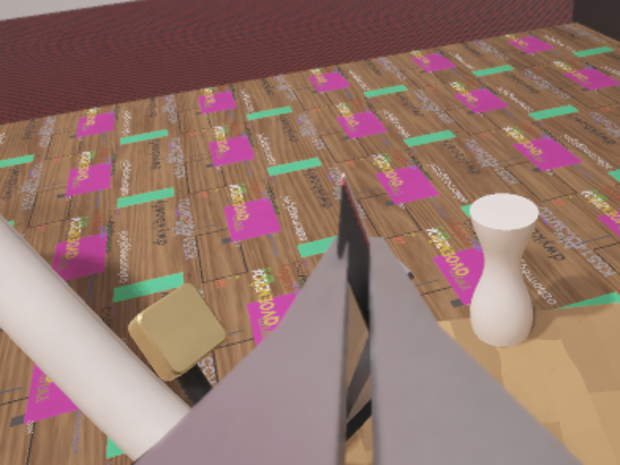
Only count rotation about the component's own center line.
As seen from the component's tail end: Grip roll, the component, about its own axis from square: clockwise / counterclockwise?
Counterclockwise

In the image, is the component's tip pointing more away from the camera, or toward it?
Away
